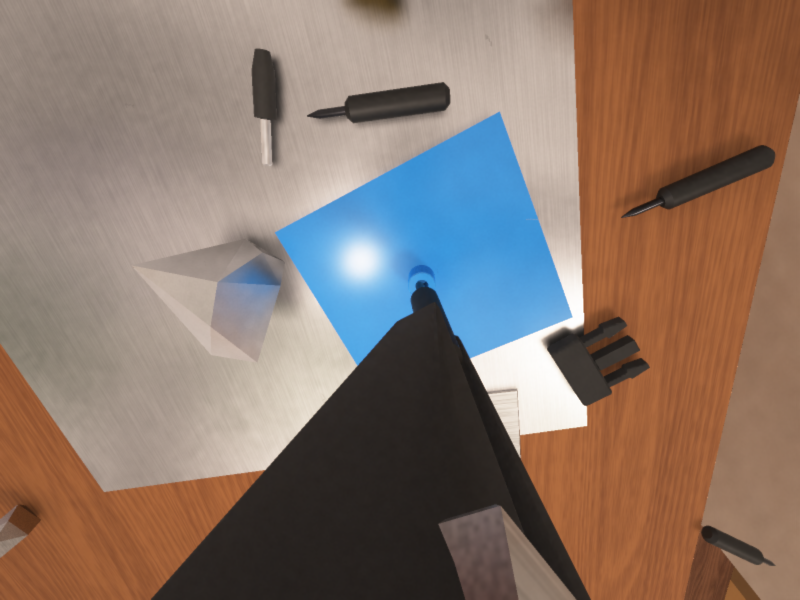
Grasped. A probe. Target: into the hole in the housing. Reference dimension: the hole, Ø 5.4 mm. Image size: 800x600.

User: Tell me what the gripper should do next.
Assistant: Tilt the probe's back end 6 degrees left and 3 degrees toward the camera, pivoting on its tip. Move the probe 1 mm right and 3 mm away from the camera. Then slide it straight in.
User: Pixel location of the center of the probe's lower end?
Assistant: x=418, y=281
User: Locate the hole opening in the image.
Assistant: x=421, y=285
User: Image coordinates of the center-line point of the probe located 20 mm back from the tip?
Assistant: x=425, y=301
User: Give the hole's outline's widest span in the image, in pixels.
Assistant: 13 px
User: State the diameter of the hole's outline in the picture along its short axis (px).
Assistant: 12 px
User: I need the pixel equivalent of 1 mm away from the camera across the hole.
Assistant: 2.3
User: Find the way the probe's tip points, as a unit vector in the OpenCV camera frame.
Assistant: [-0.07, -0.40, 0.91]
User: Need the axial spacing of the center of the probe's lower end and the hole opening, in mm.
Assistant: 4 mm
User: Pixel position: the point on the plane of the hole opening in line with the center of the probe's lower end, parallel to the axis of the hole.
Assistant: x=418, y=278
